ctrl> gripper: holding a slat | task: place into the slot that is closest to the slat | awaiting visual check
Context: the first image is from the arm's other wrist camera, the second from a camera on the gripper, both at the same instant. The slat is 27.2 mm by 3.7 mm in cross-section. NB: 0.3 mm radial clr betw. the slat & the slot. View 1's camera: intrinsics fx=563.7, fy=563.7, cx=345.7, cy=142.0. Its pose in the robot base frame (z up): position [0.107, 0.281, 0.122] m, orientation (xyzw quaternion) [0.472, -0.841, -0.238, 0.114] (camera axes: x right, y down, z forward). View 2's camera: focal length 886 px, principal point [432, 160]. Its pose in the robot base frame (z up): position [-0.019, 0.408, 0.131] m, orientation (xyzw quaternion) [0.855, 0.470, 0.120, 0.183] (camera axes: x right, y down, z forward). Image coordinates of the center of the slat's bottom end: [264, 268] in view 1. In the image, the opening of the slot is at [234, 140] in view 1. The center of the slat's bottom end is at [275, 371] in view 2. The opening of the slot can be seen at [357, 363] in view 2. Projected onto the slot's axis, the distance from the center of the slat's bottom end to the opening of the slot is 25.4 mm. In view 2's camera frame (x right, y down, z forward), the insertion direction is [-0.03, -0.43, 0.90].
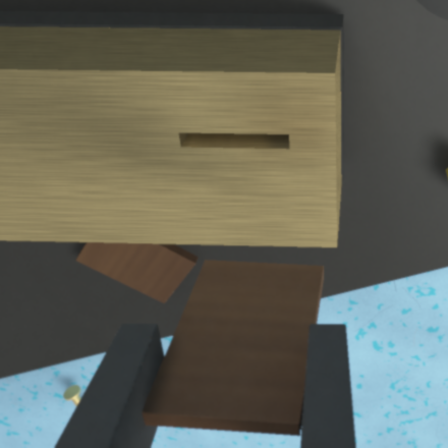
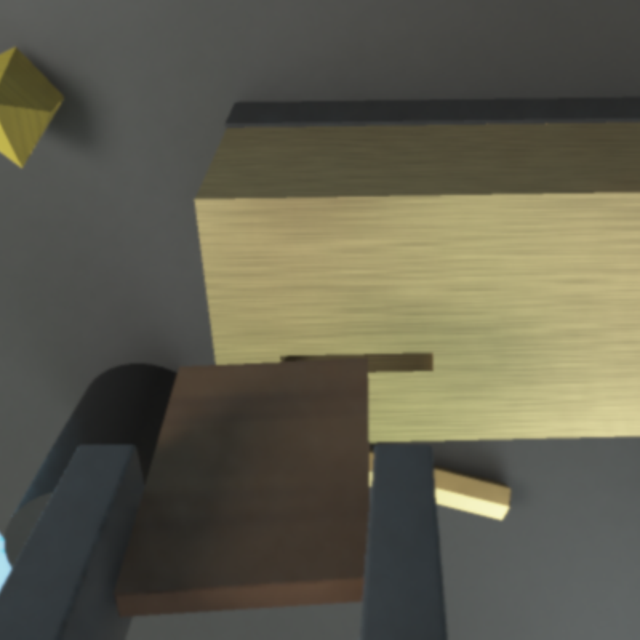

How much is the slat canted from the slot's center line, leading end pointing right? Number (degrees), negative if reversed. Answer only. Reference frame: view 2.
-2
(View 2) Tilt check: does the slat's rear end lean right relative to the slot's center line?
yes
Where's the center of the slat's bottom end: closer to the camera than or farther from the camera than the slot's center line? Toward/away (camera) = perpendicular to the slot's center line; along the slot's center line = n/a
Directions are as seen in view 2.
closer
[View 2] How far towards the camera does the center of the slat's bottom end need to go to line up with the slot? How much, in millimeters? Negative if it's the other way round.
-16.9
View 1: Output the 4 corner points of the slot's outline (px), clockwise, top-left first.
[178, 132], [289, 134], [289, 148], [181, 147]
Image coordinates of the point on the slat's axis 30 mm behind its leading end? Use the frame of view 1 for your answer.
[232, 382]
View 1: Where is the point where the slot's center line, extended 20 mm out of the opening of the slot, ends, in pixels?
[216, 186]
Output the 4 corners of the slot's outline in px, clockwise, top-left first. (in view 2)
[279, 355], [433, 352], [433, 371], [281, 374]
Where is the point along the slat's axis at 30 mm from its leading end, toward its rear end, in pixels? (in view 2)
[252, 536]
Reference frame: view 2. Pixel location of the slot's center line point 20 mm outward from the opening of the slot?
[351, 441]
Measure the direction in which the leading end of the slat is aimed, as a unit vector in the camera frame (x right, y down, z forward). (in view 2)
[-0.07, -0.43, 0.90]
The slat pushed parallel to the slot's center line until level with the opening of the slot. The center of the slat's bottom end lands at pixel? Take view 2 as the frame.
[294, 277]
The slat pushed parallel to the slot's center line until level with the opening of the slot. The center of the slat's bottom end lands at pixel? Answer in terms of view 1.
[279, 201]
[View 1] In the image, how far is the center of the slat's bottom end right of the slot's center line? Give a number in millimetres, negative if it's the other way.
15.6
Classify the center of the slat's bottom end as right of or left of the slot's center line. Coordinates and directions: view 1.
right
